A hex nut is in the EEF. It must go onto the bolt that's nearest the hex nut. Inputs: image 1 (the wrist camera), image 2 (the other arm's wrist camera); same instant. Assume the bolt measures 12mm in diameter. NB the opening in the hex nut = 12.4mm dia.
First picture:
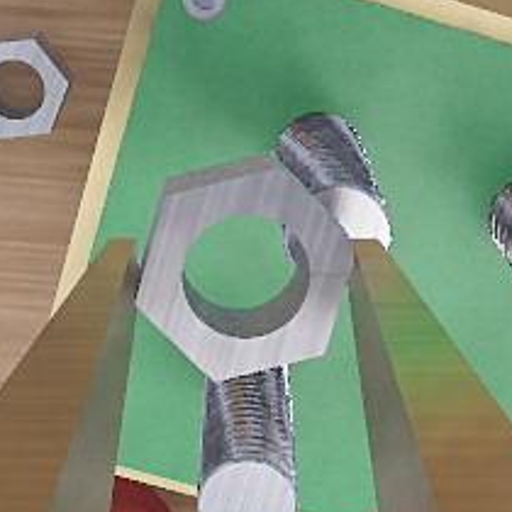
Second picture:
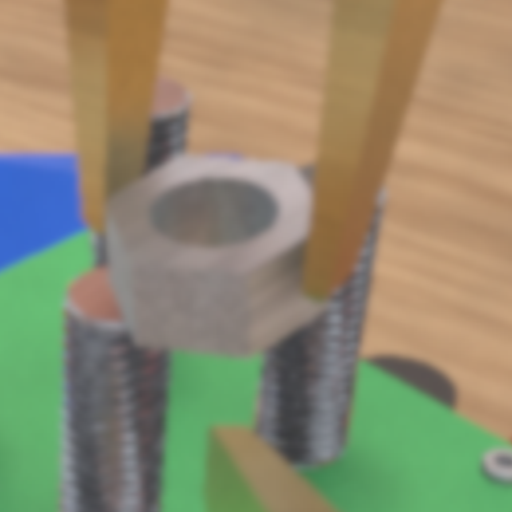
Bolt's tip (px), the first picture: [338, 237]
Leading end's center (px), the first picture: [239, 251]
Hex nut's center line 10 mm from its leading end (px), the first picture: [246, 276]
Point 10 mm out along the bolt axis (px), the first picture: [345, 267]
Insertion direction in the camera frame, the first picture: [0.00, -0.31, 0.95]
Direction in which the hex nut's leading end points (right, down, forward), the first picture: [-0.07, -0.23, 0.97]
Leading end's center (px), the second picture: [216, 297]
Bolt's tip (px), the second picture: [120, 294]
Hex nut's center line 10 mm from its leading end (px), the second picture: [214, 212]
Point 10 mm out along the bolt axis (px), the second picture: [124, 210]
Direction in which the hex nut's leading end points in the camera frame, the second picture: [0.13, 0.76, 0.64]
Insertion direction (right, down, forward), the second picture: [0.04, 0.78, 0.62]
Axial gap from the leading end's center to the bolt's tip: 2.9 mm
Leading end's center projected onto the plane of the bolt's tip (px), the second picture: [213, 321]
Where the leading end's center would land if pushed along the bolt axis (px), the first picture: [239, 243]
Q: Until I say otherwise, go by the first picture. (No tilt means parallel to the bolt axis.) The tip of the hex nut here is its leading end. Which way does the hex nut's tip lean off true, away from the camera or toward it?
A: Away
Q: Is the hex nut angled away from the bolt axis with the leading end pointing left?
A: Yes
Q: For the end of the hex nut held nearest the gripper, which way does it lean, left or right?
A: right
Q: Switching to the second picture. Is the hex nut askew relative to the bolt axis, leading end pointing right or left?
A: Right
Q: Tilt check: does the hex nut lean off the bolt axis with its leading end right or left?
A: Right
